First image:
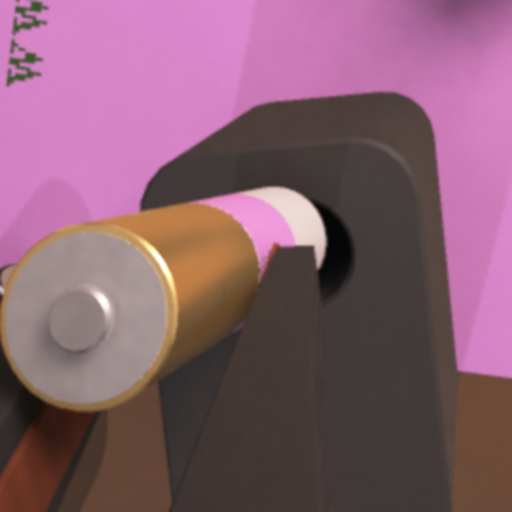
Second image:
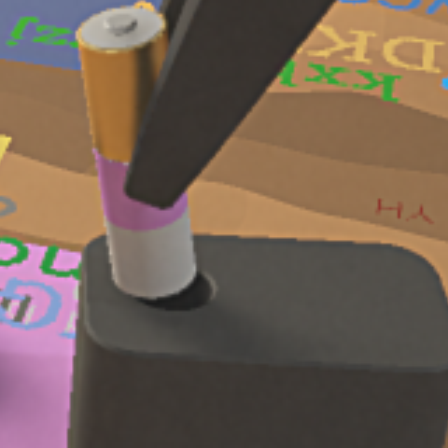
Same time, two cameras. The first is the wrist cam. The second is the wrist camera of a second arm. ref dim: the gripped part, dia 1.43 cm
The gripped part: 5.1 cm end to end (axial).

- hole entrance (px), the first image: (296, 255)
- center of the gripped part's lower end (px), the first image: (272, 241)
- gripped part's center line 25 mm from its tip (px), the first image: (203, 269)
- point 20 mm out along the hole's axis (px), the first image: (262, 311)
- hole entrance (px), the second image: (170, 284)
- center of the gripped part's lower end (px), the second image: (154, 273)
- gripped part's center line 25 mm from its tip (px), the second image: (138, 156)
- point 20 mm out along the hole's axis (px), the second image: (180, 188)
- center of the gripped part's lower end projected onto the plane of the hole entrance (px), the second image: (152, 290)
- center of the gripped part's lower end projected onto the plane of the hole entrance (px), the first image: (278, 233)

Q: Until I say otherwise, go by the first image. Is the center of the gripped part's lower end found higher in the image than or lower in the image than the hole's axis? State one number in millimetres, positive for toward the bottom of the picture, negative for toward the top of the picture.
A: -3

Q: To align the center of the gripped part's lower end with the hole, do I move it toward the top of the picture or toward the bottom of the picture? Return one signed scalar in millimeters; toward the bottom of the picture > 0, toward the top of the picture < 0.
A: 3

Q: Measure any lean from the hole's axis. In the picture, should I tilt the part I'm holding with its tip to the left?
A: Yes

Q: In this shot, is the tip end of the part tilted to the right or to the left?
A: It's tilted to the right.

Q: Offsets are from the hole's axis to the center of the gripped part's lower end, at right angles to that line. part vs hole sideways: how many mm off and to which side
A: 2 mm, left

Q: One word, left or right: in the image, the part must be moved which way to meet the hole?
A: right

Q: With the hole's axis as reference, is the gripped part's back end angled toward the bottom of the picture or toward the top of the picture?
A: up

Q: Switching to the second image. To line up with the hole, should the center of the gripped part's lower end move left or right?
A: right

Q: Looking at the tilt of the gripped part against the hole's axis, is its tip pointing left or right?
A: right

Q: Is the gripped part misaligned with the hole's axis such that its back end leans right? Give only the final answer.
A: no
